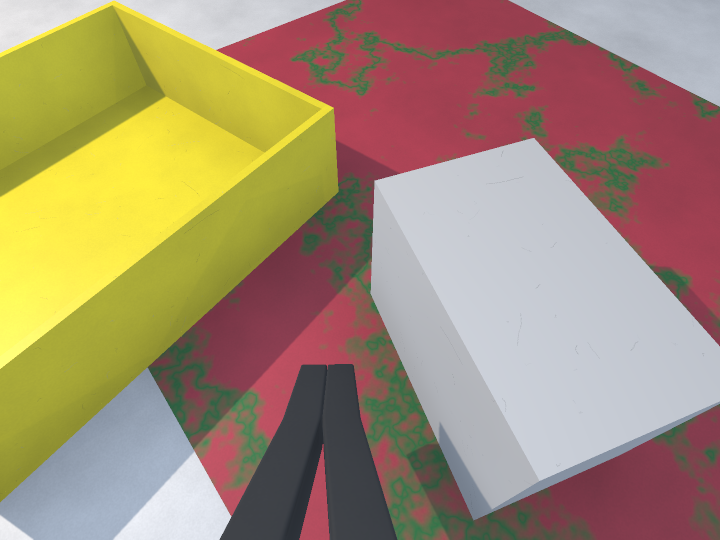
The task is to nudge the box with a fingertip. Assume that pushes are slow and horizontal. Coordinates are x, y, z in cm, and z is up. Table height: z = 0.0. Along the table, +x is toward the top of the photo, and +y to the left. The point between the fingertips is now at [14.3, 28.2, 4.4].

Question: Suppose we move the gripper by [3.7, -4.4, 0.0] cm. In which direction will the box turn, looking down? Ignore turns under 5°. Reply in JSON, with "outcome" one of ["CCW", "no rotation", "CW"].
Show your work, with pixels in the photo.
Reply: The push goes from [327, 378] to [449, 283].
In the photo, it goes mostly right.
The center of mass is at [504, 325]. Projected to the push's height, it's at [509, 317].
The push's line passes above the center of mass.
Pushing right, above the center of mass, turns it clockwise.
Answer: {"outcome": "CW"}

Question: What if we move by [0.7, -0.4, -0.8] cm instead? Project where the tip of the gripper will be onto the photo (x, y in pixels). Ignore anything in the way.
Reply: [340, 367]

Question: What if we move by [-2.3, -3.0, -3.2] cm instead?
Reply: [414, 473]

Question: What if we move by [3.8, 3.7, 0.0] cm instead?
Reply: [232, 281]

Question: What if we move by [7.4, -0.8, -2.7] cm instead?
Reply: [354, 249]

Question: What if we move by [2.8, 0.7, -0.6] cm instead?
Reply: [312, 313]

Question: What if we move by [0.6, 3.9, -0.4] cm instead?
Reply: [214, 366]

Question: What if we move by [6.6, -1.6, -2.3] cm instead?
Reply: [373, 256]
